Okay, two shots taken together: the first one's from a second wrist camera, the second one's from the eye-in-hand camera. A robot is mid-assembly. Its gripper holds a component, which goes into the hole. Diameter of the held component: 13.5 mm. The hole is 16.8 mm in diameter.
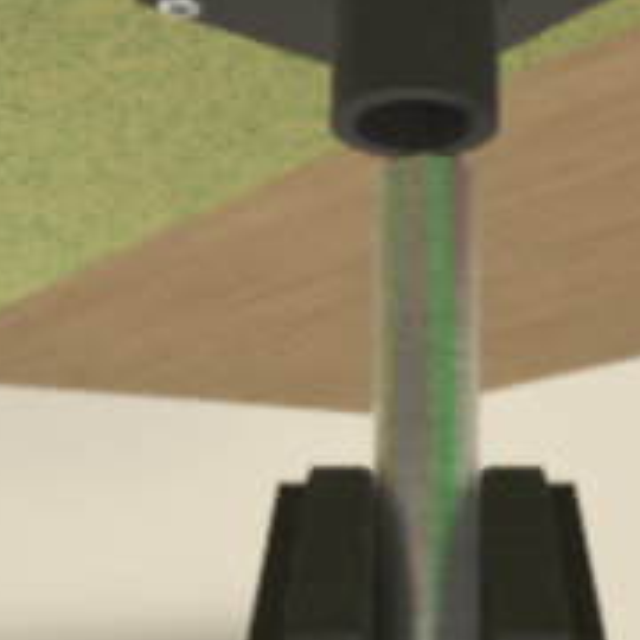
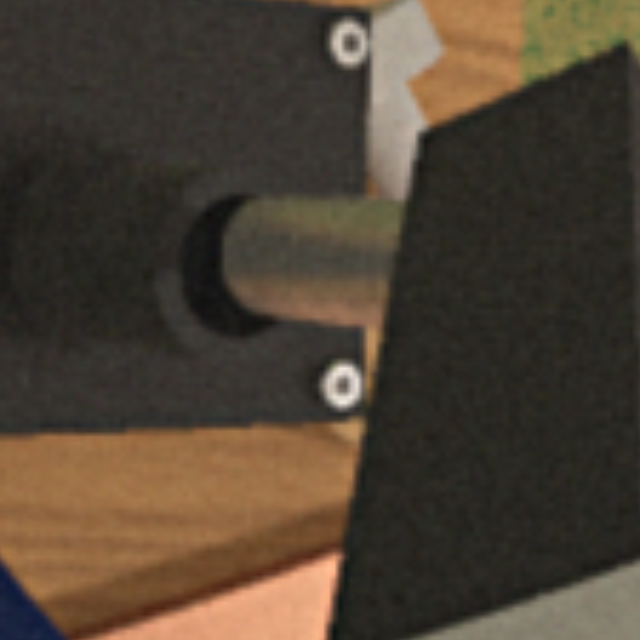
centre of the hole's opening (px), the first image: (414, 125)
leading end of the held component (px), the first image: (426, 163)
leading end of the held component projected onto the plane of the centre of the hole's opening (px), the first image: (426, 128)
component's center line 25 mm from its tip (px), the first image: (426, 339)
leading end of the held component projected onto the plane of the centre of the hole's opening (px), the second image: (237, 251)
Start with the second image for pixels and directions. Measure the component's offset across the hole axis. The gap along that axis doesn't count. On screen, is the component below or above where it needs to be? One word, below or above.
above
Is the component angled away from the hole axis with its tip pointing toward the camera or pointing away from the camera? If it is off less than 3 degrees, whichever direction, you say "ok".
ok
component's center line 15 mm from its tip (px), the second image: (344, 260)
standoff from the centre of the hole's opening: 5.3 mm
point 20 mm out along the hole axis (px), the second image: (345, 276)
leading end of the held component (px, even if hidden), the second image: (263, 254)
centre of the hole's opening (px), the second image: (240, 266)
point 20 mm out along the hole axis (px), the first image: (414, 262)
